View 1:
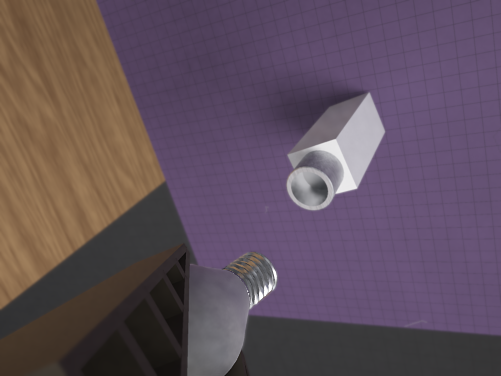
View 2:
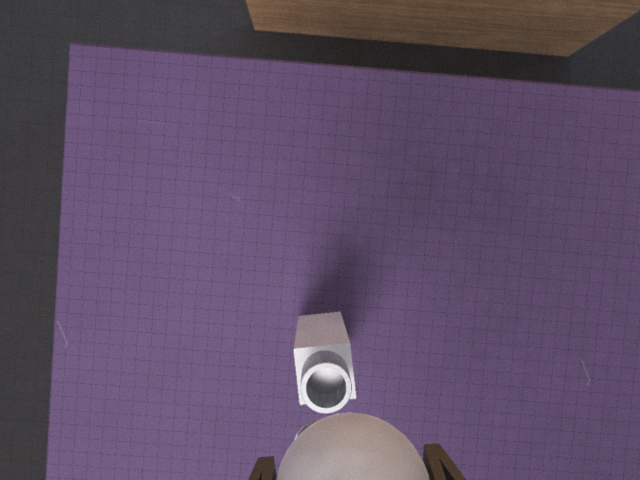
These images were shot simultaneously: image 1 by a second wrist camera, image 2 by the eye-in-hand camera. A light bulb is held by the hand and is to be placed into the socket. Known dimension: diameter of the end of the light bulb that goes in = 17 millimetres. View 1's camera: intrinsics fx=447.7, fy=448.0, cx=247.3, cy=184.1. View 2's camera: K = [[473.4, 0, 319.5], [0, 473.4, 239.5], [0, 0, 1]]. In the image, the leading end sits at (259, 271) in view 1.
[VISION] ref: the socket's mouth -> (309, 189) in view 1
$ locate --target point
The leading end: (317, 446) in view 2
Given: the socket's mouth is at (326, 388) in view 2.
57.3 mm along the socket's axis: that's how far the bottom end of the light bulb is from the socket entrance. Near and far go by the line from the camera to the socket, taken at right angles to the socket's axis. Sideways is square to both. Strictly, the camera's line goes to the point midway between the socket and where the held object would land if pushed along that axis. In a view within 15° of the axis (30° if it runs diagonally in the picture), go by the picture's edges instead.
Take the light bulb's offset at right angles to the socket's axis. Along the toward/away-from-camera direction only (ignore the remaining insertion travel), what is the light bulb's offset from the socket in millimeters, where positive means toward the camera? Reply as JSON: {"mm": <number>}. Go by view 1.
{"mm": -4.3}

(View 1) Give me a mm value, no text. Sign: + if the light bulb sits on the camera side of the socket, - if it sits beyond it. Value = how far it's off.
-4.3

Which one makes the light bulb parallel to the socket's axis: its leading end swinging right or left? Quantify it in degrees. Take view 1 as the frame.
14.8° left

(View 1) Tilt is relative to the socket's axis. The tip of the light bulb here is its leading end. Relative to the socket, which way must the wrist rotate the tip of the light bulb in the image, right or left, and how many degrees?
Left, 14.8 degrees

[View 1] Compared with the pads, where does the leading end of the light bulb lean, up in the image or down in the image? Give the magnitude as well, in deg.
12.2° down
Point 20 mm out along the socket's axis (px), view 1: (294, 210)
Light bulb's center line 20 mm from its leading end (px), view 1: (224, 297)
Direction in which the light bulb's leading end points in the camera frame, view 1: [0.61, -0.28, 0.74]
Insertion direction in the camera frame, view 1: [0.42, -0.45, 0.79]
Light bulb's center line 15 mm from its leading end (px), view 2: (329, 462)
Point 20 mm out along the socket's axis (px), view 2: (327, 406)
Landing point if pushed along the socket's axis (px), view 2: (316, 383)
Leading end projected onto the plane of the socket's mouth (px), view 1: (308, 197)

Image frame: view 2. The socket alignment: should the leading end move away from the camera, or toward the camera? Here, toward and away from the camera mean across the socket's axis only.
Away

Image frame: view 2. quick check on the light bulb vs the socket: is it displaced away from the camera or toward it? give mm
toward the camera, 2.1 mm
